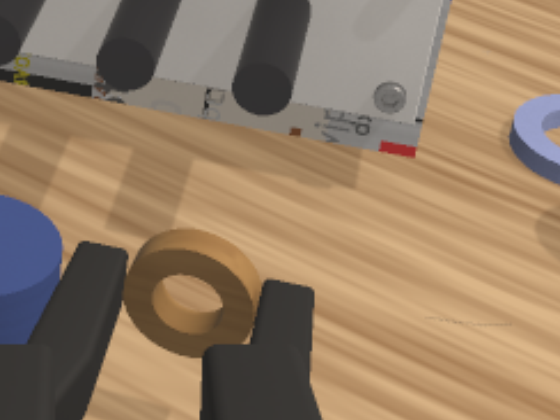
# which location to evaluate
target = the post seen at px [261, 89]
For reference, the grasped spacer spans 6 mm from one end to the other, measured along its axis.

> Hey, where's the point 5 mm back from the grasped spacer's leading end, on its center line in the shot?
(188, 301)
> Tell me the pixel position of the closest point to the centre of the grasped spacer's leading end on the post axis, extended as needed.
(224, 227)
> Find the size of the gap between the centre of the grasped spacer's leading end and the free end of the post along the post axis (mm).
42.0 mm
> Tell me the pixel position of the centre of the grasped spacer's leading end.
(197, 282)
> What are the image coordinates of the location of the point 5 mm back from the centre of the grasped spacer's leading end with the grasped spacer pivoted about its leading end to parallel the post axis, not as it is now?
(192, 301)
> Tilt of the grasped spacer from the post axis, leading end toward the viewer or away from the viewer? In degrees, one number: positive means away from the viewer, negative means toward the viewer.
-2.2
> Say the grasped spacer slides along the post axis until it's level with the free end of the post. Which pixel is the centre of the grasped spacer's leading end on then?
(236, 141)
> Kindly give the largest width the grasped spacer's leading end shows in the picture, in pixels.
134 px
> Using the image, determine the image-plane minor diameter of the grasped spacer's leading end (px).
102 px
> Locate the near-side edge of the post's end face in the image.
(268, 64)
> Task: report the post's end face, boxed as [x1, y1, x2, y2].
[231, 63, 292, 115]
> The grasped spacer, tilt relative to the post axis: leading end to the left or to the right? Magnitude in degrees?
Right, 5.7 deg
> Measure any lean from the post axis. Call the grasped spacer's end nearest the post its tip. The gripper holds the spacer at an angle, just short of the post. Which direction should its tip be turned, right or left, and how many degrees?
Left, 5.7 degrees
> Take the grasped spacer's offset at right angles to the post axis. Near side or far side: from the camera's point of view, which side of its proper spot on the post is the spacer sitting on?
Far side
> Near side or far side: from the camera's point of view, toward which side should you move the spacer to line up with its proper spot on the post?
Near side
